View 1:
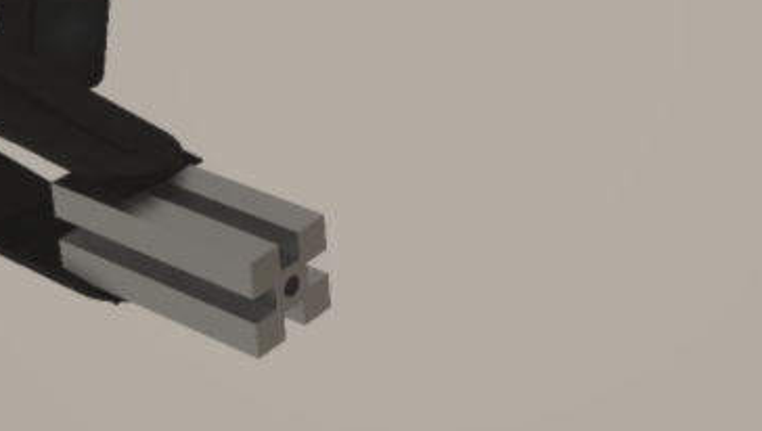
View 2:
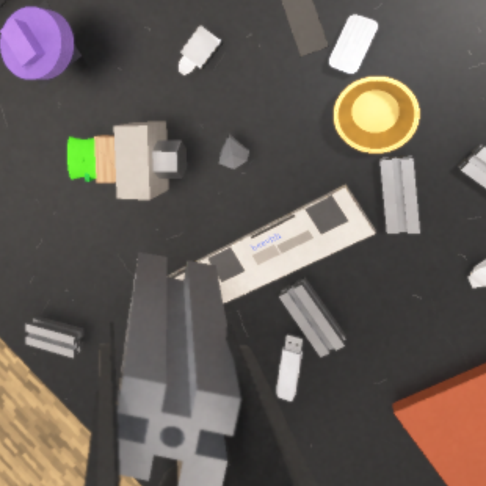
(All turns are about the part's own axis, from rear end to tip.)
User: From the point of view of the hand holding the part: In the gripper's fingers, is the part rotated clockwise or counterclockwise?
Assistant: Clockwise
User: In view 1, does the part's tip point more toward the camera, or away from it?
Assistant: Toward
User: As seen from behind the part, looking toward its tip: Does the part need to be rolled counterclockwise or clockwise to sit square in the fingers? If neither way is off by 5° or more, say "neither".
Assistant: Counterclockwise
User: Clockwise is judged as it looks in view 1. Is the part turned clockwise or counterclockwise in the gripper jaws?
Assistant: Counterclockwise
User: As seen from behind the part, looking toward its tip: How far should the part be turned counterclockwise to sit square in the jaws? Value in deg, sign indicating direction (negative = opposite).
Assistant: 7
